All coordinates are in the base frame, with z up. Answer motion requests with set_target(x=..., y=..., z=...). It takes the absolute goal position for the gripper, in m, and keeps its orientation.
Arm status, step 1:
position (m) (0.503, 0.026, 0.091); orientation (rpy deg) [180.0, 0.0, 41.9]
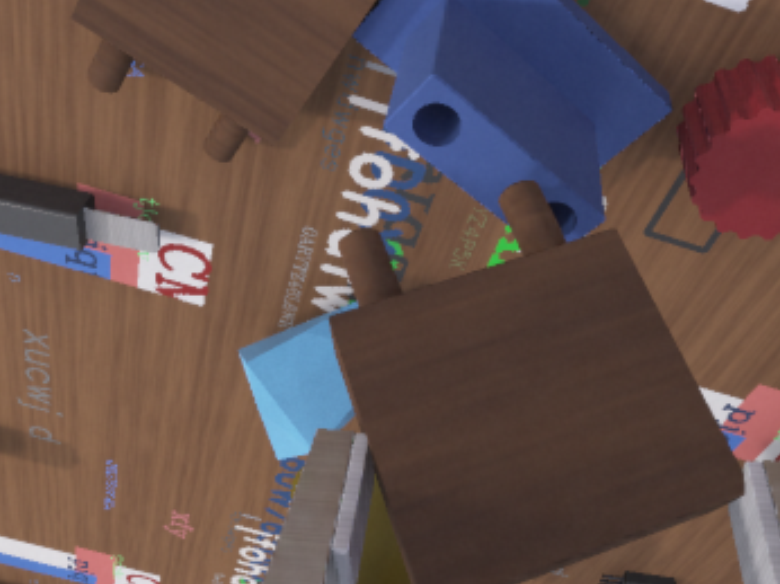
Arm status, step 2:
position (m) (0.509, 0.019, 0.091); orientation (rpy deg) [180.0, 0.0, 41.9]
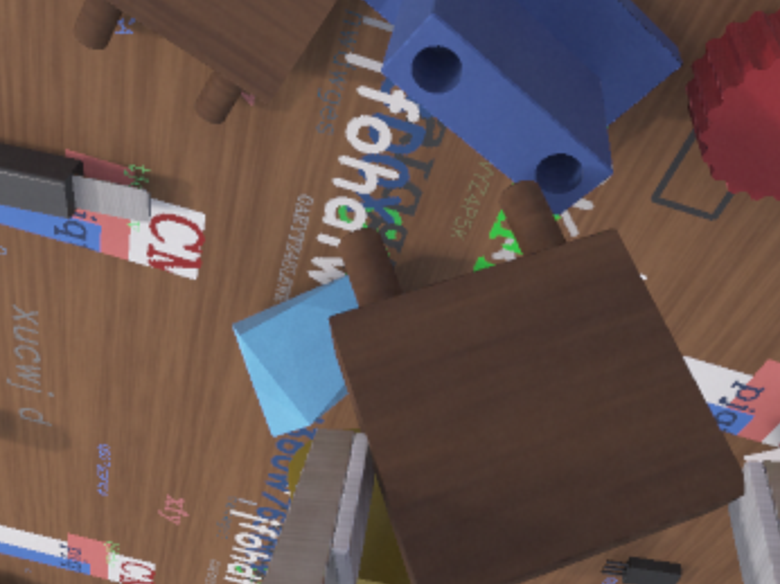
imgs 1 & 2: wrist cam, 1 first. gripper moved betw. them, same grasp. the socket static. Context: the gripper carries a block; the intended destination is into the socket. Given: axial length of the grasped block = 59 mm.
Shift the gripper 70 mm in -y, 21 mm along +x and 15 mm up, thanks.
set_target(x=0.530, y=-0.051, z=0.106)
